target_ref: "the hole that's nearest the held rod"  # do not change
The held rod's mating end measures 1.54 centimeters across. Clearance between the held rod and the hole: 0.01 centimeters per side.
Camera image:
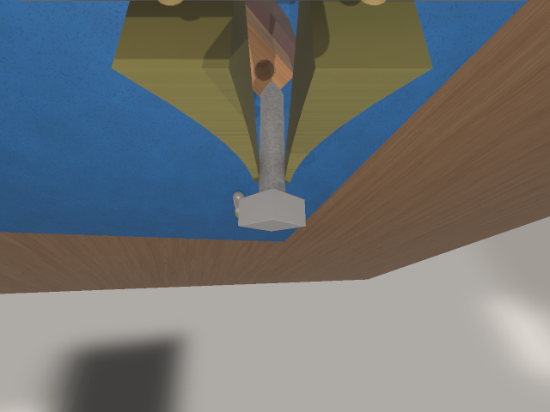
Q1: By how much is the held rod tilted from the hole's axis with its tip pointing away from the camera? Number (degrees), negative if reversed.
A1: -15
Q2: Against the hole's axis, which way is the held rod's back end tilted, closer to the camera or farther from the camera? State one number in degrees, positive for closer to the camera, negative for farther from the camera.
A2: -15
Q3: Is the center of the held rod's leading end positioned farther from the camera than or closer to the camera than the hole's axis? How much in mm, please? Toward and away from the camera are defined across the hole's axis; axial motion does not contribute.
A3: closer, 7.3 mm
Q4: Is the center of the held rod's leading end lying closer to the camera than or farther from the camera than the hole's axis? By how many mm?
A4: closer, 7.3 mm
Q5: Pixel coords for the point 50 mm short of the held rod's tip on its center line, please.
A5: (272, 149)
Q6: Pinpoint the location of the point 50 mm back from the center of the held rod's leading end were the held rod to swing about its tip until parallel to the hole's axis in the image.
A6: (281, 133)
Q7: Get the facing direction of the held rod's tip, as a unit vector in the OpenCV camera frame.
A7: [0.00, -0.96, 0.28]
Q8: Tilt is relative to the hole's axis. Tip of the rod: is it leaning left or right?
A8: Right.
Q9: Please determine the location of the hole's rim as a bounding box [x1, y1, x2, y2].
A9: [255, 60, 274, 81]
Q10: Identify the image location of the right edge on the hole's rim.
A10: (274, 69)
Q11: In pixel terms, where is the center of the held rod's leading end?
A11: (272, 85)
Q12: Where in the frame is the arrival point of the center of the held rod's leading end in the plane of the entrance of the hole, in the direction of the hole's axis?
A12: (267, 60)
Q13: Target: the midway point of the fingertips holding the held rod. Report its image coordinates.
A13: (272, 174)
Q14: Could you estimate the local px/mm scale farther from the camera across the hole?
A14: 1.3
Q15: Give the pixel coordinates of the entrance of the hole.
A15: (264, 71)
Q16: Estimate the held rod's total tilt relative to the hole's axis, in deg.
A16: 17°
